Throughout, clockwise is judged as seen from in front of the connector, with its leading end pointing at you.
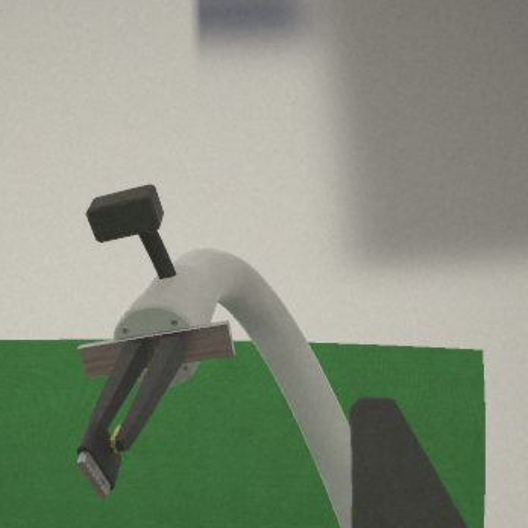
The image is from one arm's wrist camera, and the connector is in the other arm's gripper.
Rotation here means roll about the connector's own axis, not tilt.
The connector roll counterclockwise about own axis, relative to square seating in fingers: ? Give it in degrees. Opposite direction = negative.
14
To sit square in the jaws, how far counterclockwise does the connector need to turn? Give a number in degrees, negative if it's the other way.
-14
